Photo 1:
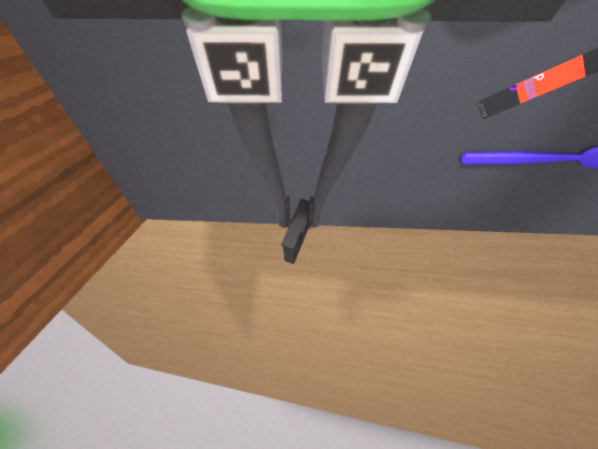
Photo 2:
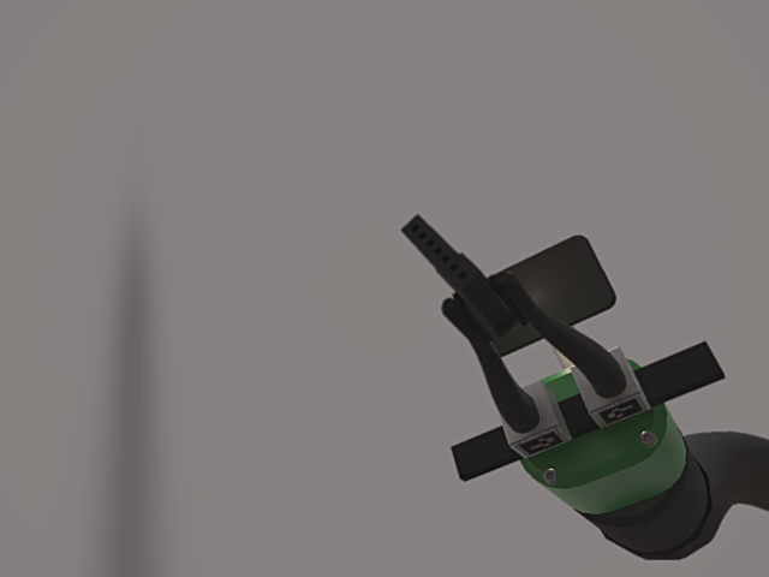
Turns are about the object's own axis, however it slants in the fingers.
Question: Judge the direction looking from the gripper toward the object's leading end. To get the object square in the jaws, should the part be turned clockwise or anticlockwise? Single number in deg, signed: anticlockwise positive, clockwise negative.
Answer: 21
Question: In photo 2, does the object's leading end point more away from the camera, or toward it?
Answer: toward
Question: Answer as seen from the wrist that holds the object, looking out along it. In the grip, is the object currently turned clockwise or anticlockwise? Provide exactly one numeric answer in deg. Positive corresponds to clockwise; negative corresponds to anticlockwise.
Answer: 21
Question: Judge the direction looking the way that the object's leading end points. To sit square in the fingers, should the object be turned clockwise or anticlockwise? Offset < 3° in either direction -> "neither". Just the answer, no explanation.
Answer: anticlockwise
